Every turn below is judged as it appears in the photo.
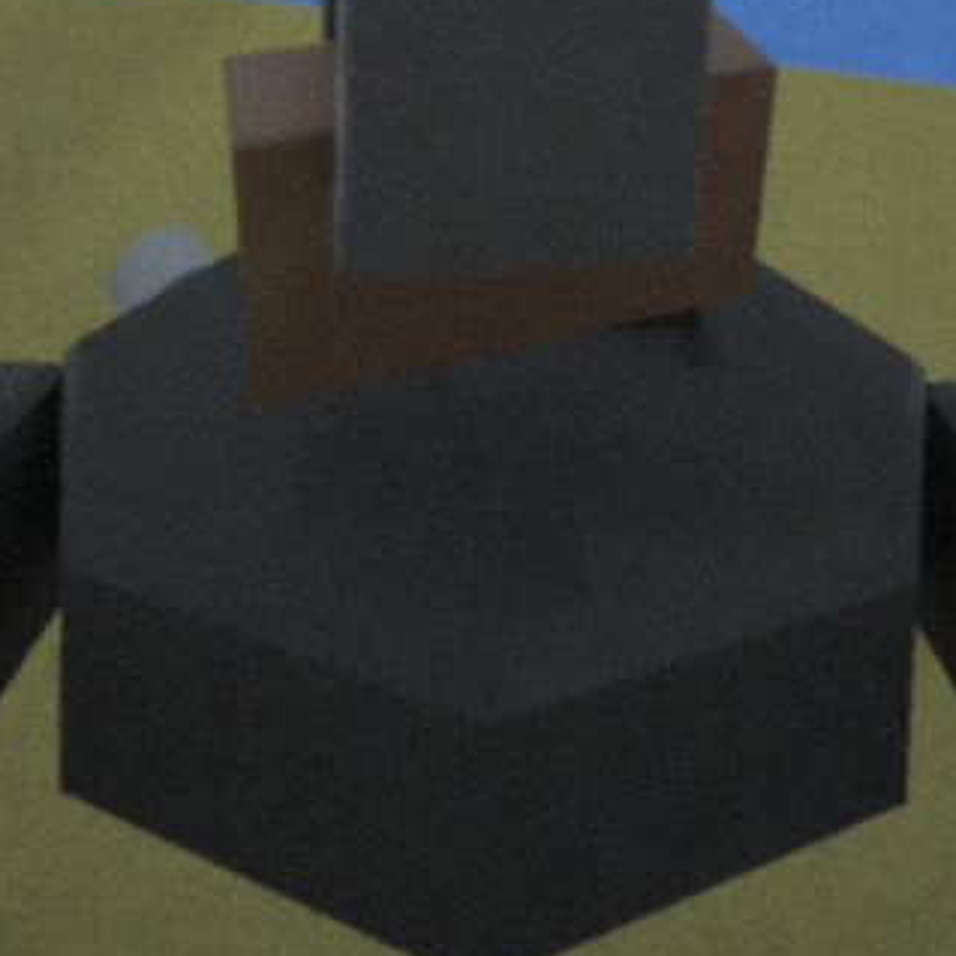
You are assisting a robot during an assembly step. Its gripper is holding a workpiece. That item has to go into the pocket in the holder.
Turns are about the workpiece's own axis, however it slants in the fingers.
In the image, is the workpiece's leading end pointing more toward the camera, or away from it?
away
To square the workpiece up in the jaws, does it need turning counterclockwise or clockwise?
clockwise
